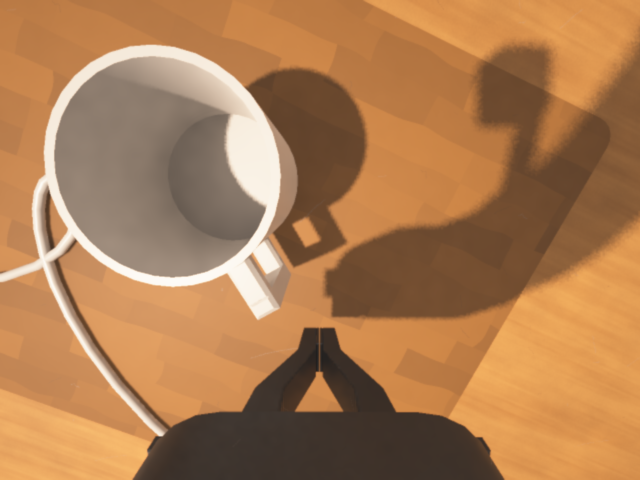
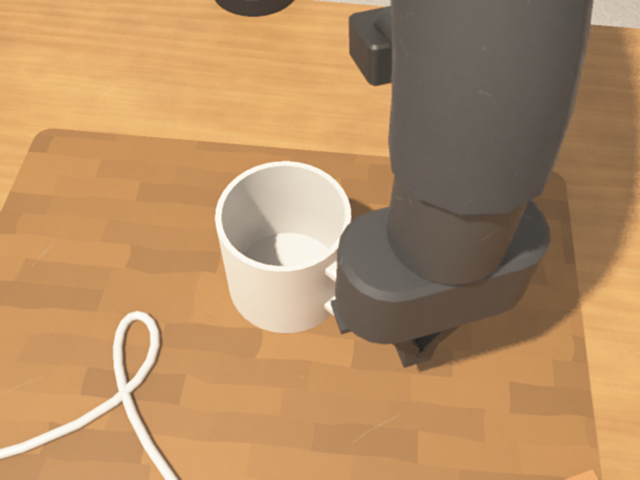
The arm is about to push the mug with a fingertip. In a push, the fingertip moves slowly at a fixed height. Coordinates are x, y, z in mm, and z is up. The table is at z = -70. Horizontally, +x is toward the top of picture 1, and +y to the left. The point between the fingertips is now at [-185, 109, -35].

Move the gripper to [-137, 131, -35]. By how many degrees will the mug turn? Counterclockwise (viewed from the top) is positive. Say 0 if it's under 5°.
0

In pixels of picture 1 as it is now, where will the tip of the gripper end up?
[281, 263]

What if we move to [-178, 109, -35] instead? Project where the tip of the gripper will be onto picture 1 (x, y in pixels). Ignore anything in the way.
[319, 329]

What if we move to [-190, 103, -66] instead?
[327, 323]

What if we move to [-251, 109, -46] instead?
[319, 420]

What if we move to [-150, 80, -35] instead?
[368, 284]

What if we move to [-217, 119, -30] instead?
[302, 392]

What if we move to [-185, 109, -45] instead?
[319, 331]

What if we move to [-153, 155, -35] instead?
[240, 290]
